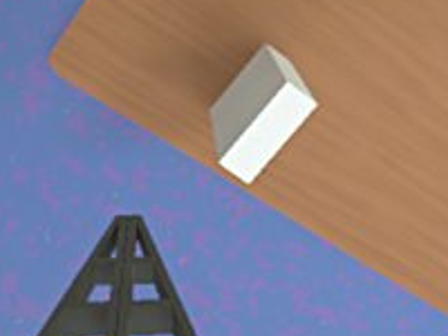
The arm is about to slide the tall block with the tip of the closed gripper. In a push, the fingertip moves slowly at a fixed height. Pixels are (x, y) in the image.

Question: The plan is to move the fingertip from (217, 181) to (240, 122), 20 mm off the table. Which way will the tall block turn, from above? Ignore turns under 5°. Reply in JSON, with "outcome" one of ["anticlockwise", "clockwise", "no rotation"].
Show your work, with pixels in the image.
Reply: In the image, it goes mostly up.
The center of mass is at (257, 107). Projected to the push's height, it's at (254, 99).
The push's line passes through the center of mass.
Pushing up, through the center of mass, slides it with almost no turn.
Answer: {"outcome": "no rotation"}
